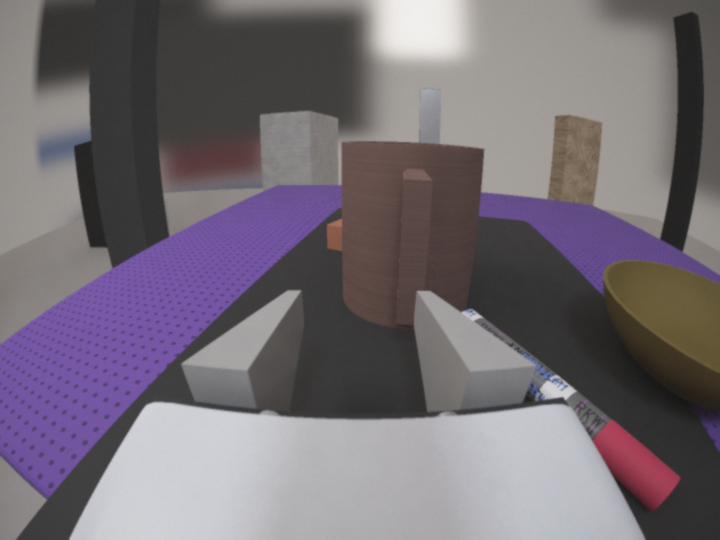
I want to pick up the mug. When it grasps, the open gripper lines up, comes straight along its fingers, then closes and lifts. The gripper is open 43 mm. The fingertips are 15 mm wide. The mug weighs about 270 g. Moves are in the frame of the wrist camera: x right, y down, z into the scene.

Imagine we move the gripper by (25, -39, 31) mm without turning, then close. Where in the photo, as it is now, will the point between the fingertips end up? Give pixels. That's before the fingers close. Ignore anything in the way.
(410, 219)

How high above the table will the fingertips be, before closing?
67 mm

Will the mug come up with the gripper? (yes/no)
yes
